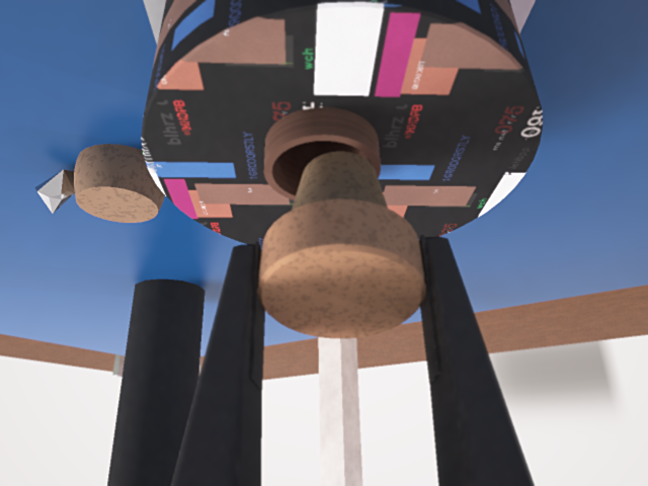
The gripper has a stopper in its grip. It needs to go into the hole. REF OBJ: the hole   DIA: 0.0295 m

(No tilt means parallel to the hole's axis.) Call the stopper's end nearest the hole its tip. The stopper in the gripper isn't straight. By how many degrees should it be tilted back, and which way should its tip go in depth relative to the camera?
12°, tip toward the camera

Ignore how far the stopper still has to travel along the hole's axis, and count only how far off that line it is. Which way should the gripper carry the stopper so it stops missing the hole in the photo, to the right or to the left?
It should carry it to the left.
